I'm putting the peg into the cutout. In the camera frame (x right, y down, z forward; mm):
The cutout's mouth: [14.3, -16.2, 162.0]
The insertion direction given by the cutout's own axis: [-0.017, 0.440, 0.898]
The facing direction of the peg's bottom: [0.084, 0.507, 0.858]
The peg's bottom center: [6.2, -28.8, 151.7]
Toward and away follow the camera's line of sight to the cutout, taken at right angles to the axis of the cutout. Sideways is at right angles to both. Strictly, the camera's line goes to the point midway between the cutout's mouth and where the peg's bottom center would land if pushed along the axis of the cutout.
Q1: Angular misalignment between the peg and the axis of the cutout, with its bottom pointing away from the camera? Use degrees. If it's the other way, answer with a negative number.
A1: -3.6
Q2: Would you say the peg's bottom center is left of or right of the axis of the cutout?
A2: left
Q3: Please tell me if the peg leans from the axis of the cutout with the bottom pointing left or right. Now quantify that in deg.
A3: 6.3 degrees right
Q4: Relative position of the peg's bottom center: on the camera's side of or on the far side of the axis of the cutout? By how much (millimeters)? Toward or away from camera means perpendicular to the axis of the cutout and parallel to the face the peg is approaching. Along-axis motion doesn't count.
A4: 5.5 mm to the far side
